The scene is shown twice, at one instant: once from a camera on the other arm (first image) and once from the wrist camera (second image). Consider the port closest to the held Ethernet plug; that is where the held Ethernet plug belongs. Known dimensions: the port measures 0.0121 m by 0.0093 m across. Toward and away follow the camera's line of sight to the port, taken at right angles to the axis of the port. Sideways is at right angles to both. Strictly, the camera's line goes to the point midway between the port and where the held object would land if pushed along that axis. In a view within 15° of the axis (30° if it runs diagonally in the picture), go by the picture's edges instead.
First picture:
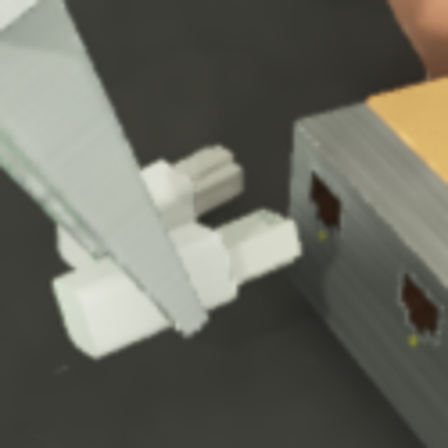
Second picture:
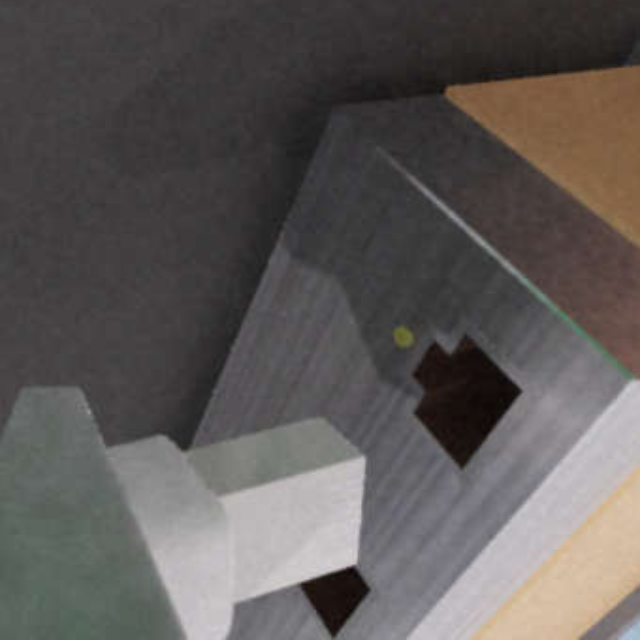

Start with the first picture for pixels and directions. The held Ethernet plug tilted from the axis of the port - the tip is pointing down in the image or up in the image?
up
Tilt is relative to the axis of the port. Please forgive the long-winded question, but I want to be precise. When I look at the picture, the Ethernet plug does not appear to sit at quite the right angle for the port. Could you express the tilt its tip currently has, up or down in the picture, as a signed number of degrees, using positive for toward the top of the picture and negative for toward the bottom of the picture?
+6.4°
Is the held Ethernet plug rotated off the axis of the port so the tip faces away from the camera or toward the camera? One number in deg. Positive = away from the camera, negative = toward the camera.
0.8
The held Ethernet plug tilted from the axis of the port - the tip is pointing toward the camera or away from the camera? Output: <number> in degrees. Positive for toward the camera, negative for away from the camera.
-0.8
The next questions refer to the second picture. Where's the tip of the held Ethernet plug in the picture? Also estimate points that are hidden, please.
[340, 488]
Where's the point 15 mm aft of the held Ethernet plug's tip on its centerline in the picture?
[195, 530]
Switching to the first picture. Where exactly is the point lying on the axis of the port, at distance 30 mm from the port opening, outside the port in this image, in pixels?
[187, 239]
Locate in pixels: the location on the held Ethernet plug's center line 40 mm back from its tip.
[97, 309]
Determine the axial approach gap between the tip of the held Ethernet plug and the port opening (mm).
13.1 mm
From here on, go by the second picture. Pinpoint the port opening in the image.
[464, 402]
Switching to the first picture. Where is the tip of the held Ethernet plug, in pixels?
[282, 230]
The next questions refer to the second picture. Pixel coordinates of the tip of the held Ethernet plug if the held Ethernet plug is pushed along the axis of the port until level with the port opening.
[442, 453]
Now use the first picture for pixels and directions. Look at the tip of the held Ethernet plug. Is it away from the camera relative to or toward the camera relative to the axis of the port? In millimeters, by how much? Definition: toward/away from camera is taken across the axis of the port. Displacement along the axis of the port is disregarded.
toward, 5.7 mm
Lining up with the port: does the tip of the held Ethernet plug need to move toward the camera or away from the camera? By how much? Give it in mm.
away, 5.7 mm
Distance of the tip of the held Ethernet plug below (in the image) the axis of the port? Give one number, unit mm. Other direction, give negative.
3.4
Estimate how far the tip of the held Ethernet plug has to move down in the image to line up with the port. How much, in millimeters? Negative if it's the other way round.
-3.4
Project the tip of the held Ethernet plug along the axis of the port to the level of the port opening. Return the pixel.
[343, 213]
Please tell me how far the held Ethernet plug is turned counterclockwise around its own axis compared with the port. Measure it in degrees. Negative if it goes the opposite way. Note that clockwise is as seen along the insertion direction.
22.1
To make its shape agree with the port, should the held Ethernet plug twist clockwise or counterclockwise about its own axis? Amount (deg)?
clockwise, 22.1°
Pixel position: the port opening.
[326, 200]
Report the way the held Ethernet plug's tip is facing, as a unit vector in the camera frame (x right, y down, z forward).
[0.87, -0.40, 0.29]
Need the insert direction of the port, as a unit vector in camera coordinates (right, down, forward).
[0.91, -0.30, 0.30]
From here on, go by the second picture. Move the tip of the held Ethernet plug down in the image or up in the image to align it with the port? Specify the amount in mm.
up, 3.8 mm
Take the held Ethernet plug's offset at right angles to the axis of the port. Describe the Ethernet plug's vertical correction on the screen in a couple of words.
Move it up
